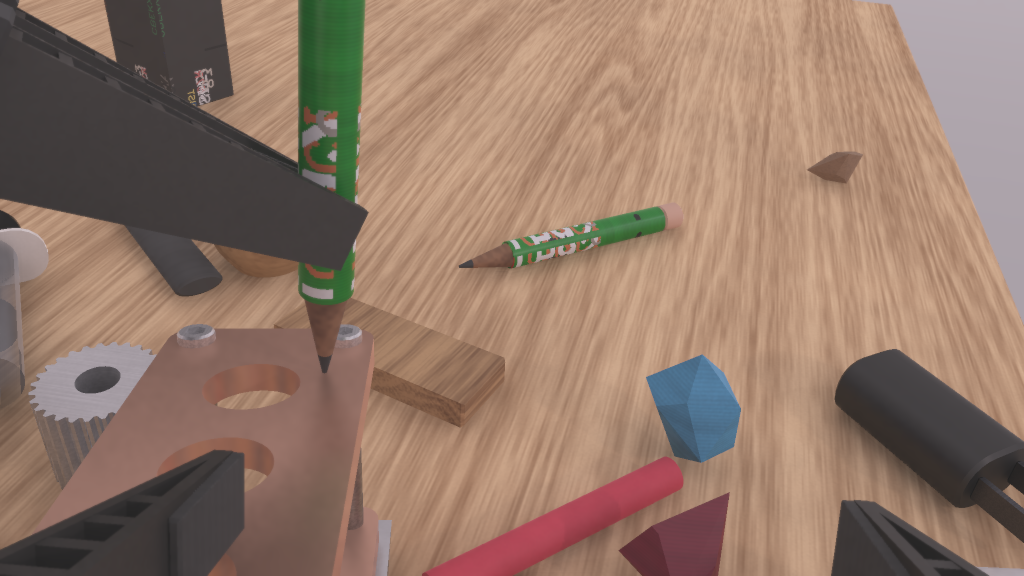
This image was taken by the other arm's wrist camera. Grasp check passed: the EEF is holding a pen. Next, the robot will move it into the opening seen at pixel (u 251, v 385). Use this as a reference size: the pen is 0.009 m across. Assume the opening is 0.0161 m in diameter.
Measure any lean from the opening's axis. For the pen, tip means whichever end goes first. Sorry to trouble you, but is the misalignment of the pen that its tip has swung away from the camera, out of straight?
Yes
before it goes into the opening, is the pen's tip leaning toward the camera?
no
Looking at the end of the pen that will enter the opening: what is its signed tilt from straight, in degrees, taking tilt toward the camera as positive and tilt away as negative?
-12°
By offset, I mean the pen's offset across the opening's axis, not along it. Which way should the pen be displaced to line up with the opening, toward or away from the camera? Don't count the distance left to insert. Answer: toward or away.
toward
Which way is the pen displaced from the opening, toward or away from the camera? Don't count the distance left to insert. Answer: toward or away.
away
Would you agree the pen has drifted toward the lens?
No
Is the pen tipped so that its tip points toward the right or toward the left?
Its tip points toward the left.
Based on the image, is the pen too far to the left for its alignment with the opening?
No
